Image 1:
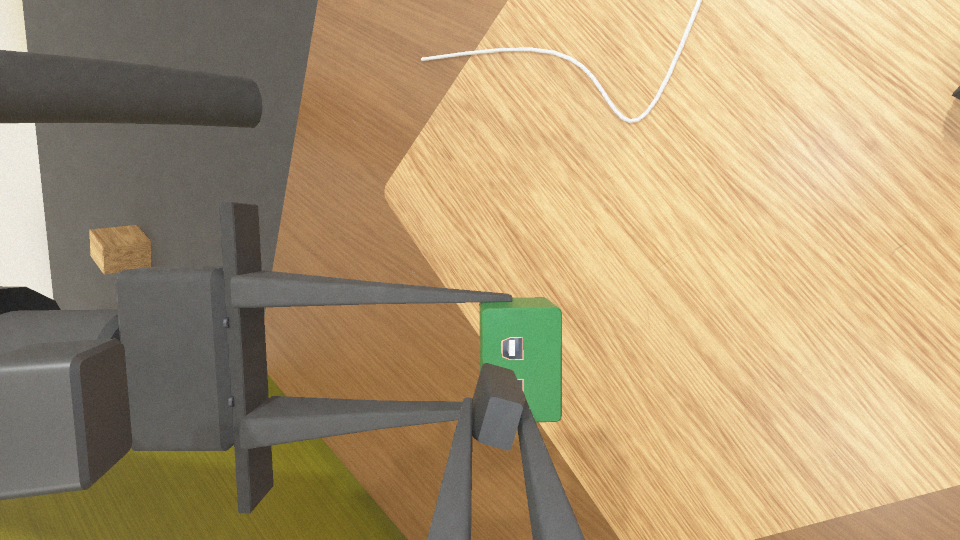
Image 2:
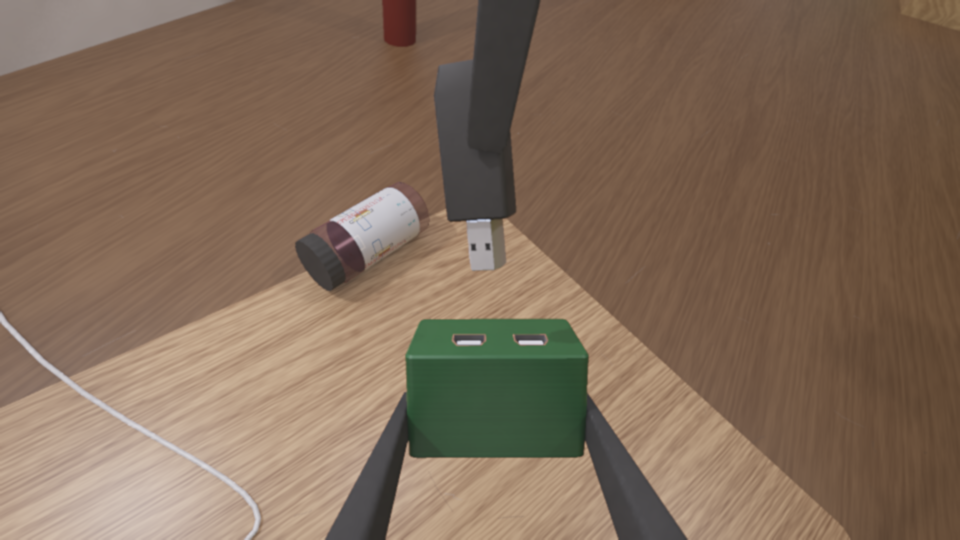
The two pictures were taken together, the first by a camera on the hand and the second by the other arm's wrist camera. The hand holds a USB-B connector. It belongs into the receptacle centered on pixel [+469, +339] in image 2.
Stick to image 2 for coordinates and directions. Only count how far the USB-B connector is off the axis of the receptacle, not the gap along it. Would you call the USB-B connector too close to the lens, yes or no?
Yes

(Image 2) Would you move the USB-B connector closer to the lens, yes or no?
No

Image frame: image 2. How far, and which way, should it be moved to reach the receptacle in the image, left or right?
4.8 mm left

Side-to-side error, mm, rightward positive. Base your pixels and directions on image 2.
4.8 mm

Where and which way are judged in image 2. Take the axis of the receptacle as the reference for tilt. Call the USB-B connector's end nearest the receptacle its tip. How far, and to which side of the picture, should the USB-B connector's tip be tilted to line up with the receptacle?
5° to the left

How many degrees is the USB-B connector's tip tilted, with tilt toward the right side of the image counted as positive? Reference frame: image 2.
5°
